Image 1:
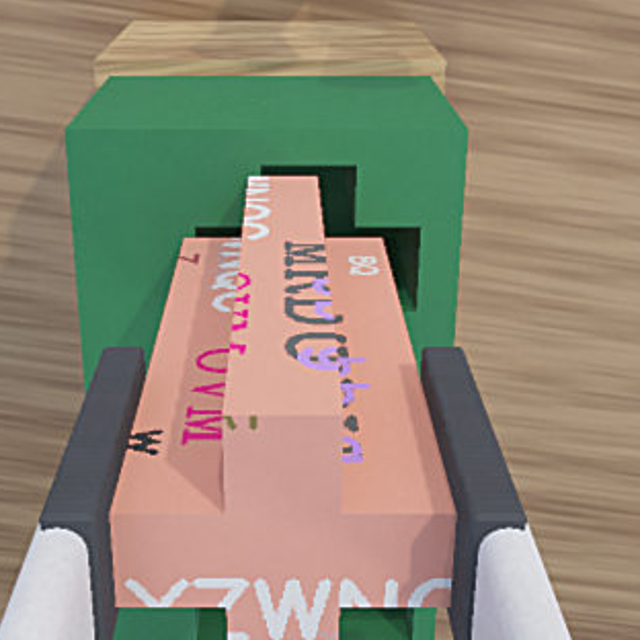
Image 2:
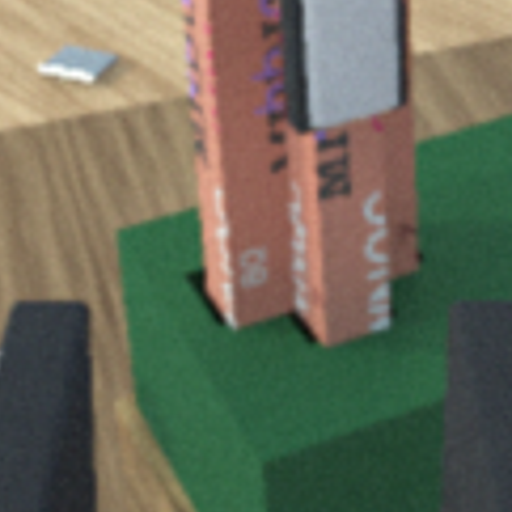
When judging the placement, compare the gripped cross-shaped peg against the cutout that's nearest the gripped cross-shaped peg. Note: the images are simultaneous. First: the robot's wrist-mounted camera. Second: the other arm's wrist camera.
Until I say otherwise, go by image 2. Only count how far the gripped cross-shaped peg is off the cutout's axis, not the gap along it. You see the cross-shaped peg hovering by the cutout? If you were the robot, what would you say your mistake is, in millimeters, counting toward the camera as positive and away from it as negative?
+4.7 mm

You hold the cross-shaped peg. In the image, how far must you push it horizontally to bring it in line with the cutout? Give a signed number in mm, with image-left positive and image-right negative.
+1.6 mm

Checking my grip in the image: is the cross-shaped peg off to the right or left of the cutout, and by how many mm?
Right, 1.6 mm

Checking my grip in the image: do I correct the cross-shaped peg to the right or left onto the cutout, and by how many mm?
Left, 1.6 mm
